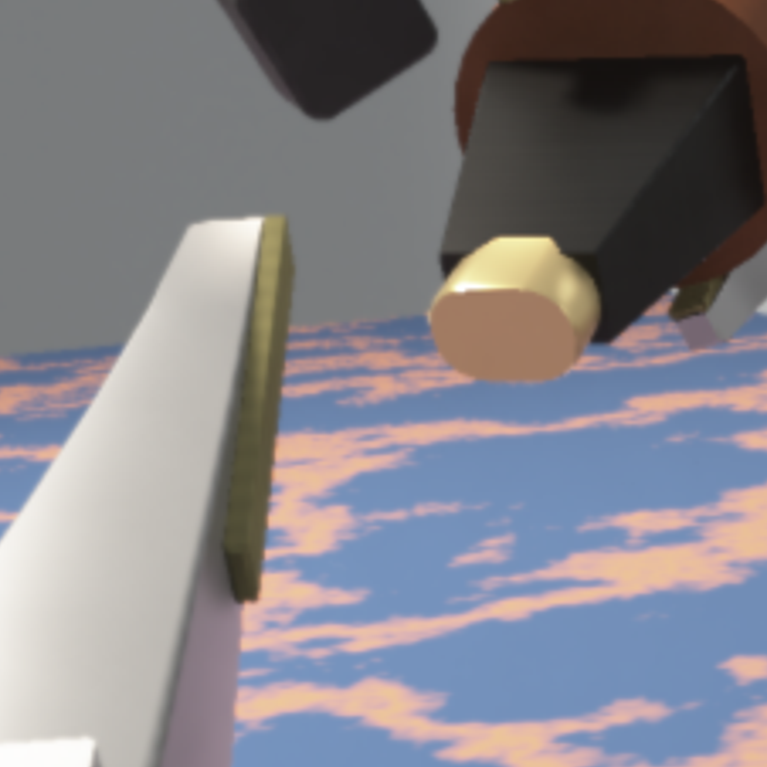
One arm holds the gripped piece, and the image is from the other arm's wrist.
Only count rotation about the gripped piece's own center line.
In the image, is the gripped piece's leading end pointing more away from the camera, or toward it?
toward
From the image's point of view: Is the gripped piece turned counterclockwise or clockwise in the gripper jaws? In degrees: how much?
clockwise, 19°
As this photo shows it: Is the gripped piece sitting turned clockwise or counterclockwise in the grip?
clockwise
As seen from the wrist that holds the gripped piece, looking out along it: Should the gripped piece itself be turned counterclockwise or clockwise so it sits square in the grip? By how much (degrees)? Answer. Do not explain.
clockwise, 19°
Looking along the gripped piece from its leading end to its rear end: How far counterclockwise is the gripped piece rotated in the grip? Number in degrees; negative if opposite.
-19
